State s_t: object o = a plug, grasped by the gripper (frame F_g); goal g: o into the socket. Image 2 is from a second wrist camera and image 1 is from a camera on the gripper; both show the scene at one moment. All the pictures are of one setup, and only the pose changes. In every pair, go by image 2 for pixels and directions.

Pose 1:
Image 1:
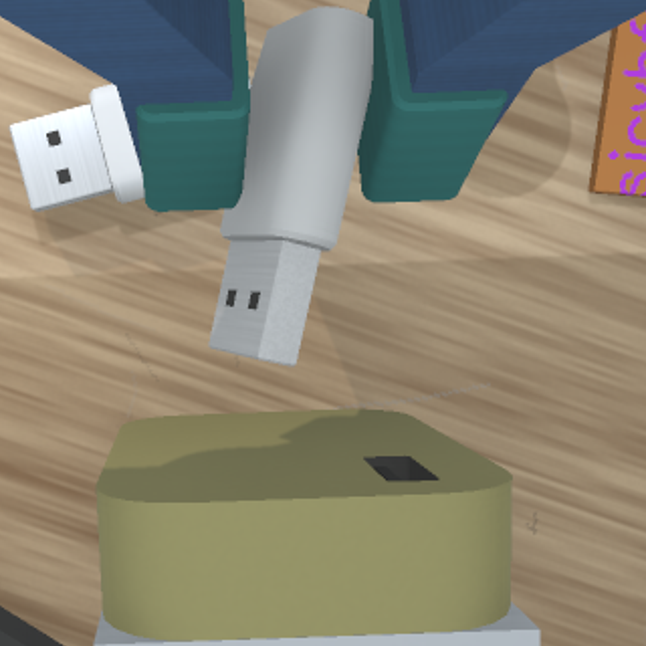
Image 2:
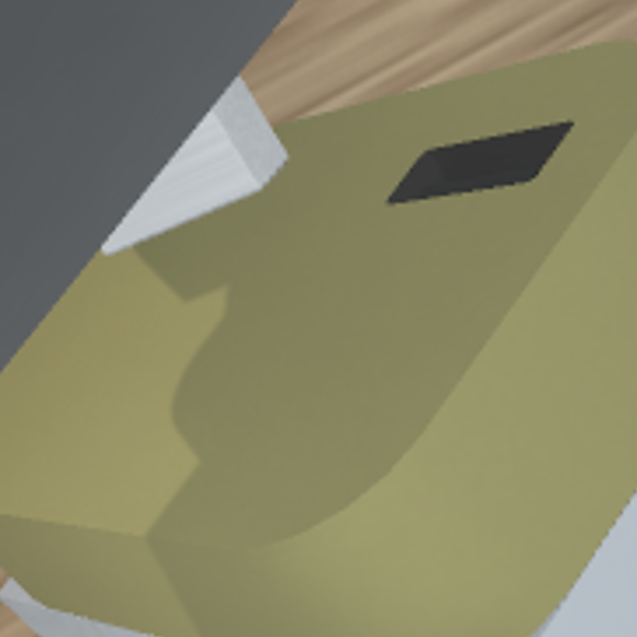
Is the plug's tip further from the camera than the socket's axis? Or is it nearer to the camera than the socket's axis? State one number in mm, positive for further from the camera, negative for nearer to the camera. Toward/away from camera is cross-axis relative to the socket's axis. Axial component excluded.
-6.0
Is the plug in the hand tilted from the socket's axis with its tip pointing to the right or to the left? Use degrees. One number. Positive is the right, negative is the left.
-10
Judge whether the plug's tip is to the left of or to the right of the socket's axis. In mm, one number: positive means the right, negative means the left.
-13.9
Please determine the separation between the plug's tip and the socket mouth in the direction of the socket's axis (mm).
11.9

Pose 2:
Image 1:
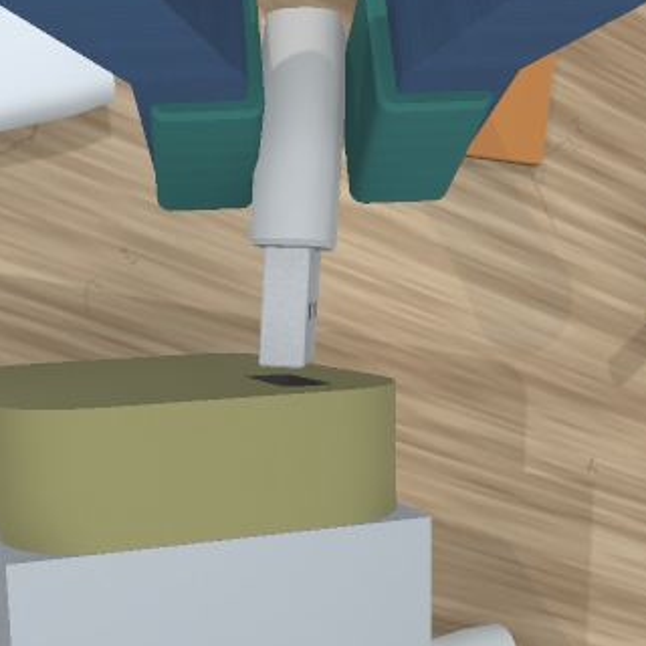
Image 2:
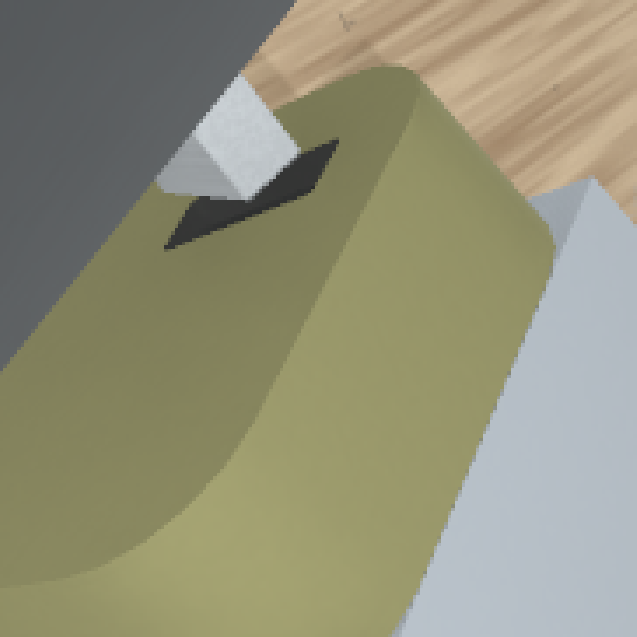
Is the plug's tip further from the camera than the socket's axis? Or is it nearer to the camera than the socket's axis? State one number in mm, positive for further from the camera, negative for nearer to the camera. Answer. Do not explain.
+0.1
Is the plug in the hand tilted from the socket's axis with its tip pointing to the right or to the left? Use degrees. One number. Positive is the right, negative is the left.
-4
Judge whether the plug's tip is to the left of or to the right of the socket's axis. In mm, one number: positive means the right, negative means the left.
+0.1
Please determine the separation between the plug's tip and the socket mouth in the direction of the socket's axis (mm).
1.8

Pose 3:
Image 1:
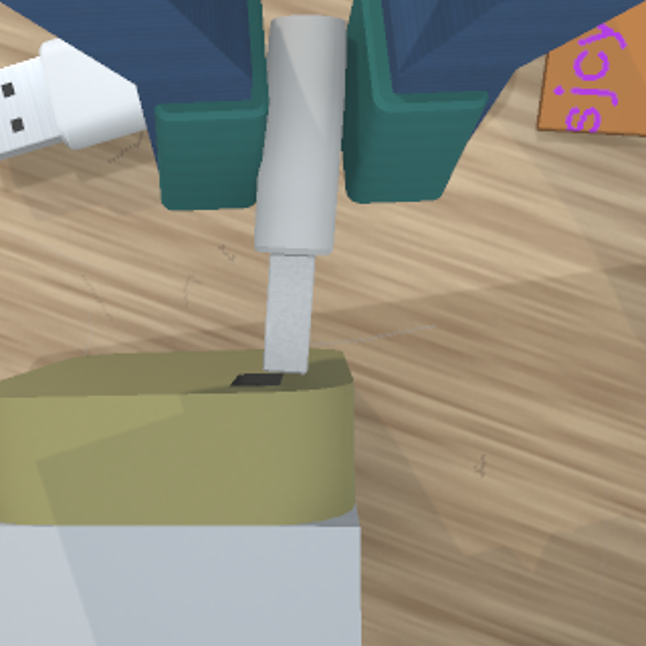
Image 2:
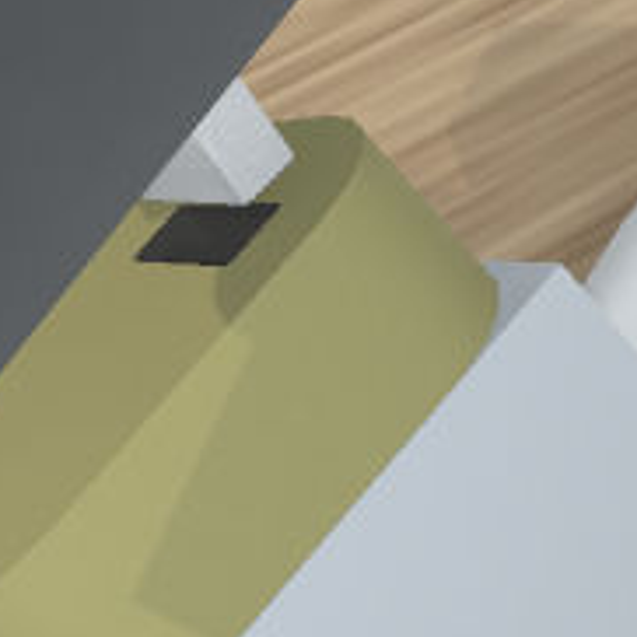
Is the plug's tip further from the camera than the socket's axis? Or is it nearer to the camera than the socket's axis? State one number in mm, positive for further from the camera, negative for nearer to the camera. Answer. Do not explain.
+1.1
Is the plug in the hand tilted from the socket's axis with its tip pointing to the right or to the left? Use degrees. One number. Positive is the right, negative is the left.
-6
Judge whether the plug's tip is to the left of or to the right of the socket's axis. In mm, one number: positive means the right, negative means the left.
+2.8
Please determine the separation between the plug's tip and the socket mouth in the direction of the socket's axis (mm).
1.6

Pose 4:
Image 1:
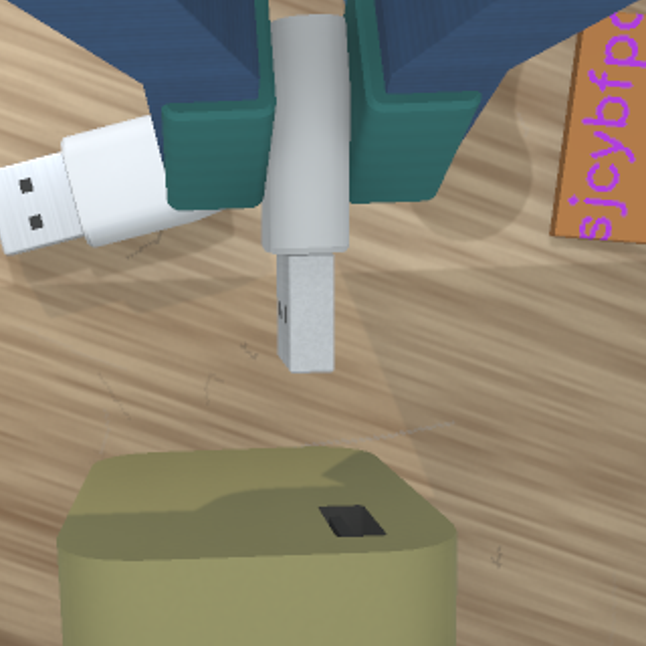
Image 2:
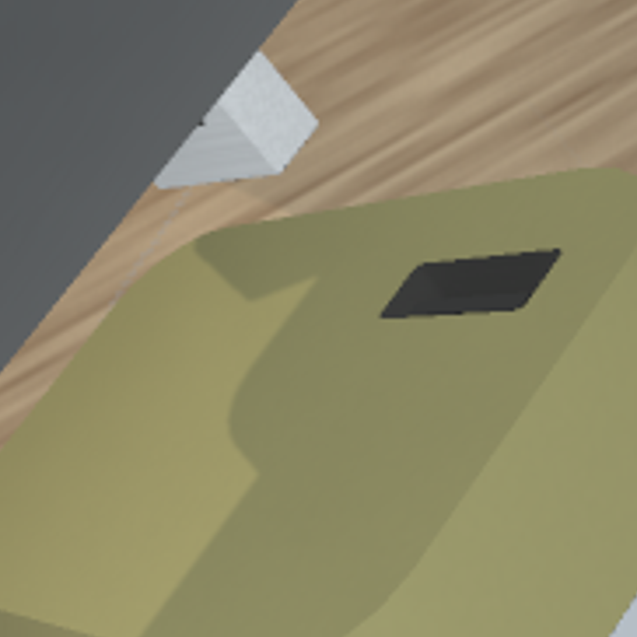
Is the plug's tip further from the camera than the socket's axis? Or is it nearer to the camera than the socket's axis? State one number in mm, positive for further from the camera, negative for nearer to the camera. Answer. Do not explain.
+0.3
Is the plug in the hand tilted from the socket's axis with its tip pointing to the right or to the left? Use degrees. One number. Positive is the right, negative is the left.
-2
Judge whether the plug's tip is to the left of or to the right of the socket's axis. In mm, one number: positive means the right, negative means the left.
-5.2
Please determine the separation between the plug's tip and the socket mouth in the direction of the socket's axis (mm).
16.6

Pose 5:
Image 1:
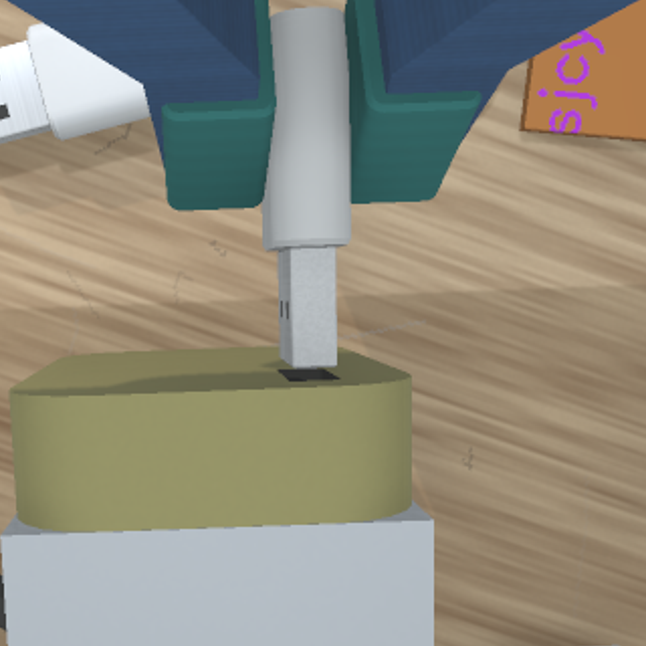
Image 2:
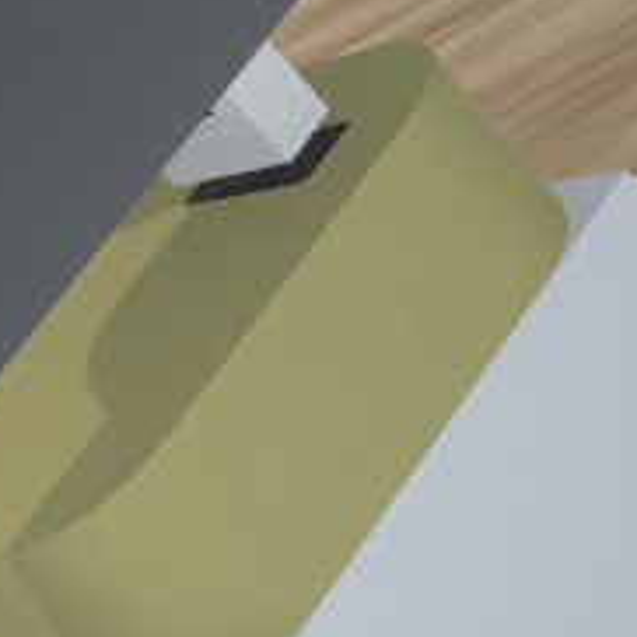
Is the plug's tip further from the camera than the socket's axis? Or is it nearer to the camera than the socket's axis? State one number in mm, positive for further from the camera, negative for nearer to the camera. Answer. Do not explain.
0.0
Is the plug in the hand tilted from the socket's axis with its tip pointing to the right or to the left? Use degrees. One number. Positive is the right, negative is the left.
0
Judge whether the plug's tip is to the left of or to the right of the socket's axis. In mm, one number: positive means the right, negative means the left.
0.0
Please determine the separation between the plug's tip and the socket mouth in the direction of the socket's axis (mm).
1.2

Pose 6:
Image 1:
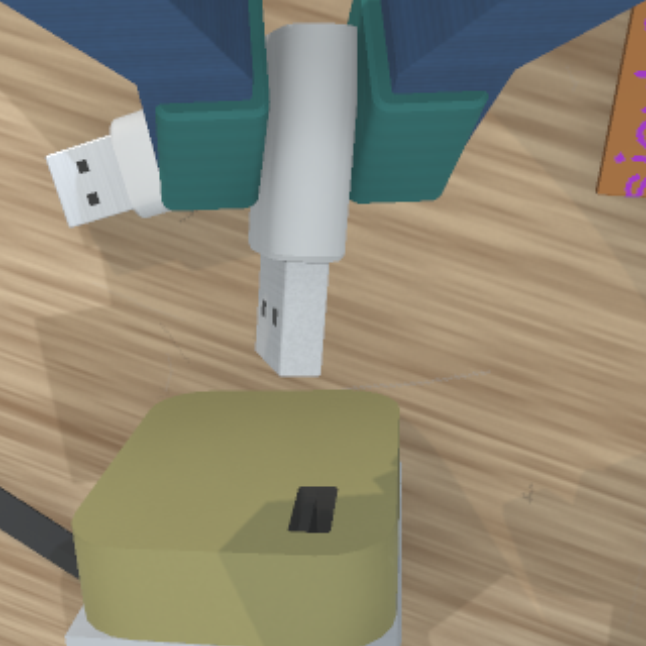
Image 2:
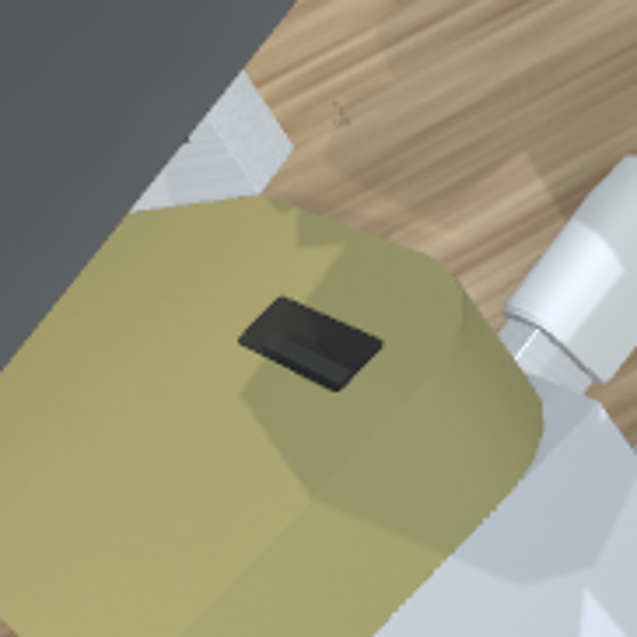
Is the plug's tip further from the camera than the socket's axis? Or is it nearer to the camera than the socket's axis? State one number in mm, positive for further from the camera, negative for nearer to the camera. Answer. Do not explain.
-8.8
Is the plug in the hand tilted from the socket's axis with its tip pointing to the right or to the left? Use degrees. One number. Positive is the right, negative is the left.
-4
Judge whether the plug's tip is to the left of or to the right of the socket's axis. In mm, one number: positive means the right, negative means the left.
+1.4
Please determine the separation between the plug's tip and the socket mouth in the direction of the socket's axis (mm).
22.1
